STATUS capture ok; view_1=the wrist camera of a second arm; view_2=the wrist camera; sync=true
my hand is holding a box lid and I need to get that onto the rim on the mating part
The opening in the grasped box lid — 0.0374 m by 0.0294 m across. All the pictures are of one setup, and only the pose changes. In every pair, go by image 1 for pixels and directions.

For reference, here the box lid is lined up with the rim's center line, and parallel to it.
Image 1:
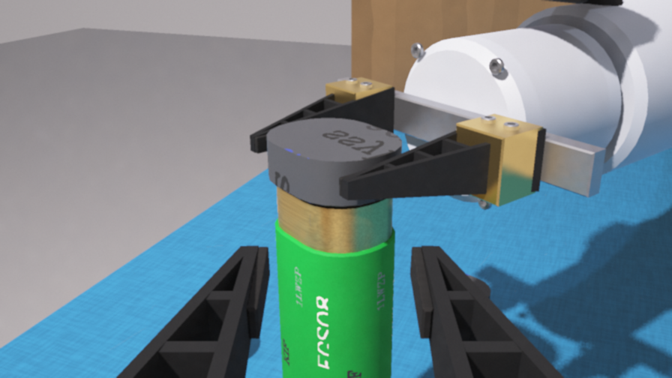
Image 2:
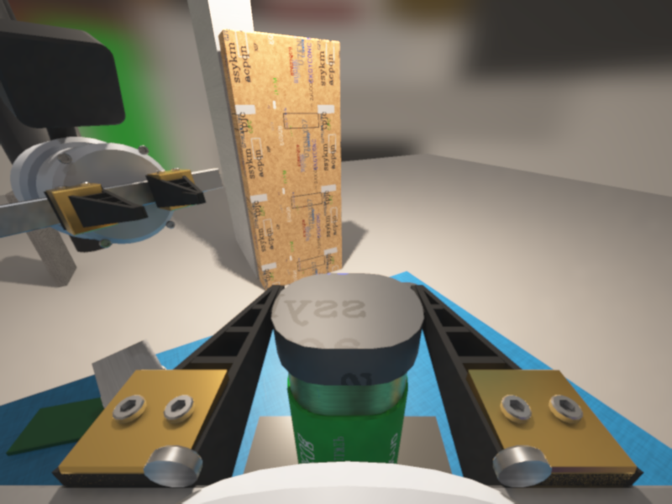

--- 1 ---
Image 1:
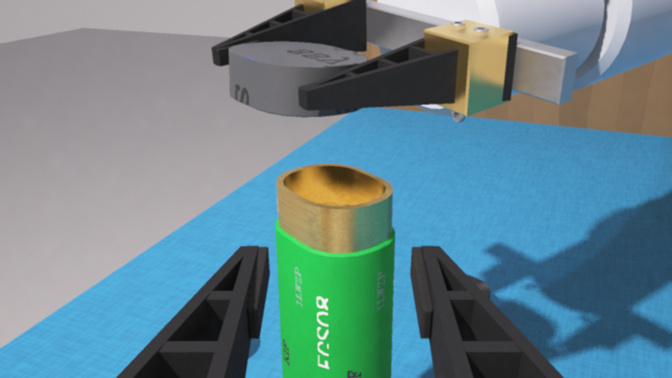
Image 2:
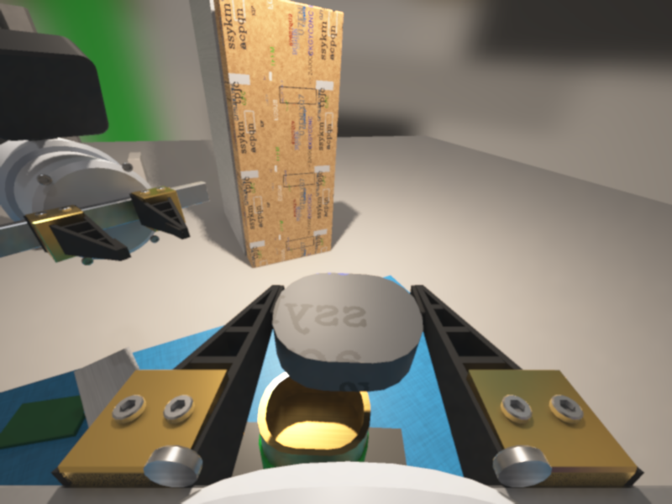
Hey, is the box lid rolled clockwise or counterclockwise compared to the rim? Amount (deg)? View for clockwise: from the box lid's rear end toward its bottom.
0°
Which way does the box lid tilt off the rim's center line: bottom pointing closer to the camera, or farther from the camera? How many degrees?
Closer, 1°
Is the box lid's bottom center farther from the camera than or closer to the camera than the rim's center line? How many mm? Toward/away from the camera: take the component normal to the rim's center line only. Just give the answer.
Farther, 2.7 mm
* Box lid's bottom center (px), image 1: (296, 98)
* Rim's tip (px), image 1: (333, 184)
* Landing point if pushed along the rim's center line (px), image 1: (299, 181)
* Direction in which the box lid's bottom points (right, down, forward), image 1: [-0.04, 0.93, 0.36]
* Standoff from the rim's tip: 25.2 mm

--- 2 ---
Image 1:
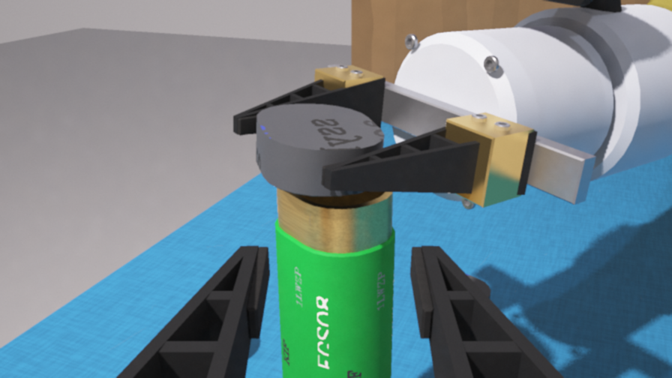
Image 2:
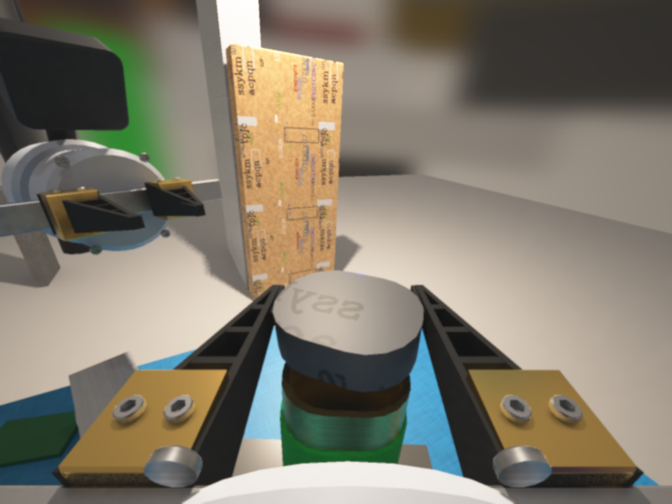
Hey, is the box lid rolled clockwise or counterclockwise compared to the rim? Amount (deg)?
Clockwise, 21°
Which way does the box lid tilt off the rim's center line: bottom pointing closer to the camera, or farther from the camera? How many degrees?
Farther, 1°
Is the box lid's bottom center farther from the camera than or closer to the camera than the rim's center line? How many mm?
Closer, 3.6 mm
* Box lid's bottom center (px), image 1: (316, 167)
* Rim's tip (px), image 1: (333, 184)
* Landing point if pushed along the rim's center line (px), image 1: (317, 189)
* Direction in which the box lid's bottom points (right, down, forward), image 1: [-0.07, 0.92, 0.39]
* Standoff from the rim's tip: 6.7 mm
